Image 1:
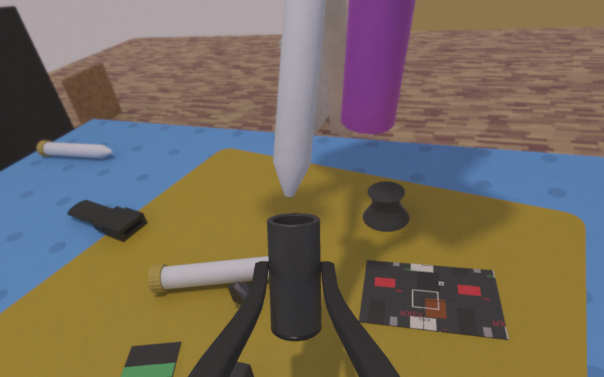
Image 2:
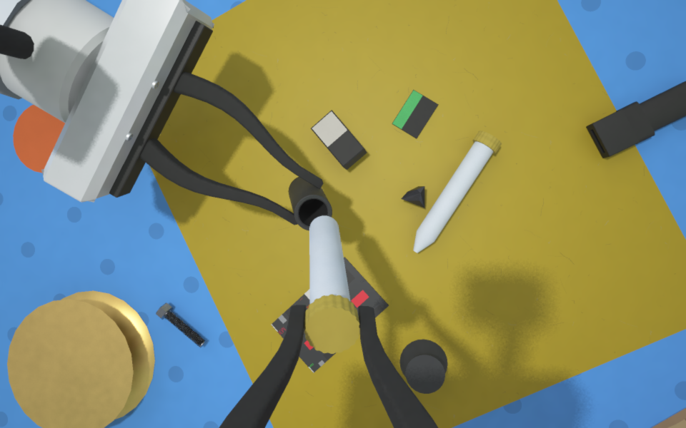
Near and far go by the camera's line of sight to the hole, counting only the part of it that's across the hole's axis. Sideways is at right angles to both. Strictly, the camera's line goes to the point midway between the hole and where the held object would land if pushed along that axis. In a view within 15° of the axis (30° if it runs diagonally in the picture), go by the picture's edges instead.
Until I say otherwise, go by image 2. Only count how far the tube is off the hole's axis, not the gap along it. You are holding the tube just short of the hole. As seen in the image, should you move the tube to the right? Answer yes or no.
No

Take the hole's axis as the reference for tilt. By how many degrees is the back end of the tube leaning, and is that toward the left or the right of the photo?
7°, toward the left.

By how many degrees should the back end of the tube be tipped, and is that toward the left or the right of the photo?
7°, toward the right.

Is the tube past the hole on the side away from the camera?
Yes

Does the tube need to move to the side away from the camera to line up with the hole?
No

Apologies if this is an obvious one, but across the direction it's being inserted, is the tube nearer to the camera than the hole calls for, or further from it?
further
